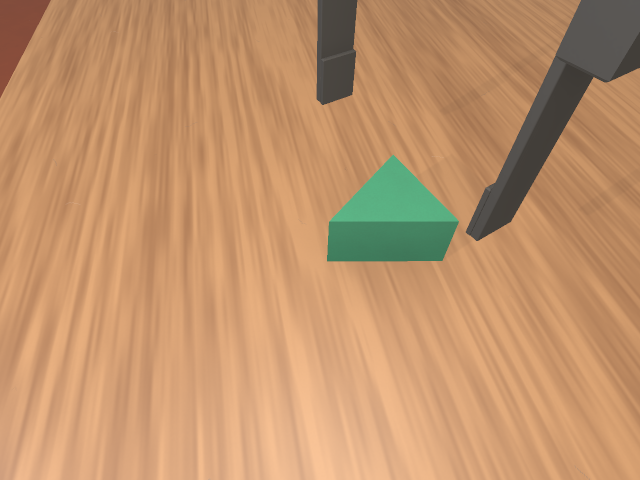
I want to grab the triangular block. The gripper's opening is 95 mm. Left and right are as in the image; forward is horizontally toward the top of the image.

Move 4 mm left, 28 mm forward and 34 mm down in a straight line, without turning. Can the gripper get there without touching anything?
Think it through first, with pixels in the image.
Path of the gripper's tip: (399, 153) to (374, 170)
Height above the table: 57 mm to 23 mm
After 35 mm, a finger hits the triangular block at (458, 221).
Answer: No
